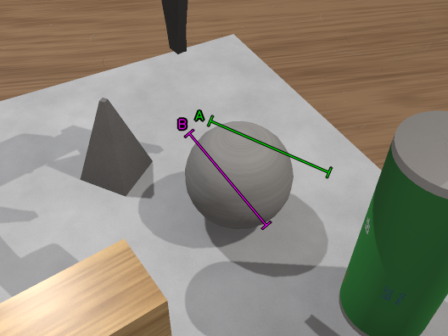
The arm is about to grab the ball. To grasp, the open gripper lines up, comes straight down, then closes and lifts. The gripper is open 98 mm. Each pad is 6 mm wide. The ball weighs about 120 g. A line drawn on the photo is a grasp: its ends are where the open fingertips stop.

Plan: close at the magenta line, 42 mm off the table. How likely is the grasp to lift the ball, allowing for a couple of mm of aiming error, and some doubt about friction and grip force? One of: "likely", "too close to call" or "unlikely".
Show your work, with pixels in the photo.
Open fingertips: (189, 133) and (266, 225)
Way in: clear.
The fingers overlap it by 30 mm from their tips.
Width at the pads: 69 mm
Once gripped, the pads press on it about 15° from head-on.
Weight: about 120 g
Center of mass: (238, 175), 12 mm horizontally from the middle of where it's gripped
The pads can hold that.
Answer: likely
